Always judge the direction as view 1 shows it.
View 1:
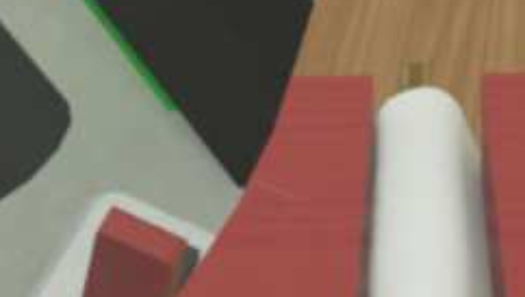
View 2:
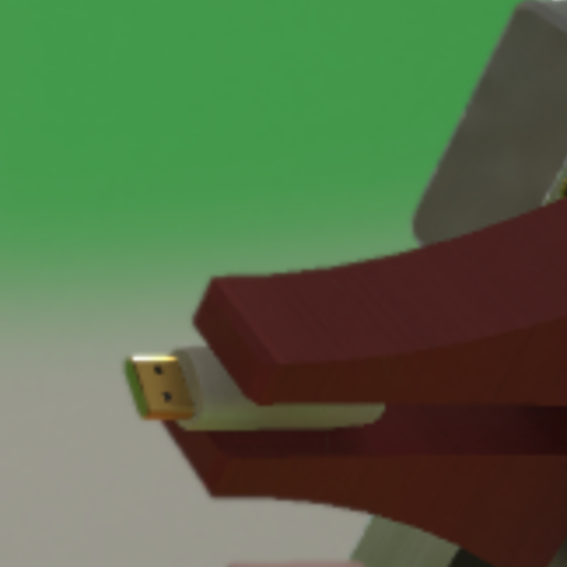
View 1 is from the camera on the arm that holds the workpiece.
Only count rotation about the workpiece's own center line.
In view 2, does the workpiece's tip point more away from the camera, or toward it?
toward
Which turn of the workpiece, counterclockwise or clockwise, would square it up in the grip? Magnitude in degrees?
20.5 degrees clockwise
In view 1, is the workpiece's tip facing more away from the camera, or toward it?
away
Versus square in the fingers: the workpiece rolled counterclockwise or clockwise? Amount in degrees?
20.5 degrees counterclockwise
